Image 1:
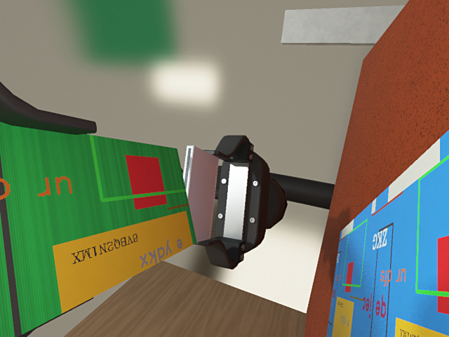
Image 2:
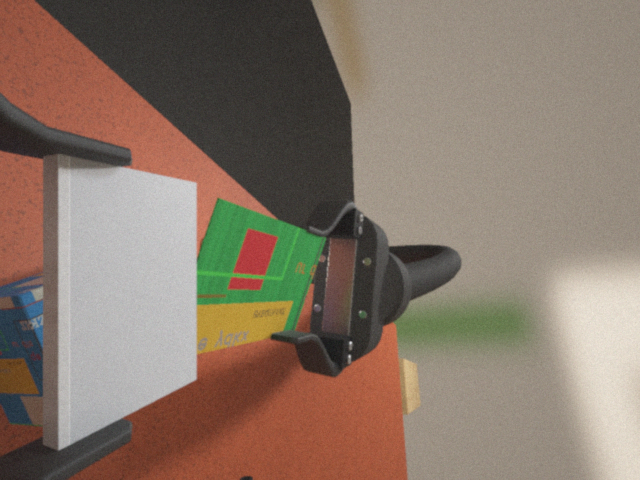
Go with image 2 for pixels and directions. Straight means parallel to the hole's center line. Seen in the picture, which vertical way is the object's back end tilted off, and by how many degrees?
Down, 8.1°
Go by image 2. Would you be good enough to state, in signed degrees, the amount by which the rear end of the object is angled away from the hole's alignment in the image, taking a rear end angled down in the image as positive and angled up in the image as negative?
+8.1°
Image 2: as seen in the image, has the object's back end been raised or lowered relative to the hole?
it's been lowered.
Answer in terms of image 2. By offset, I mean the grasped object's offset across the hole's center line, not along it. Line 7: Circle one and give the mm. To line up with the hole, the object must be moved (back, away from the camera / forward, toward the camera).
Forward, toward the camera, 3.6 mm
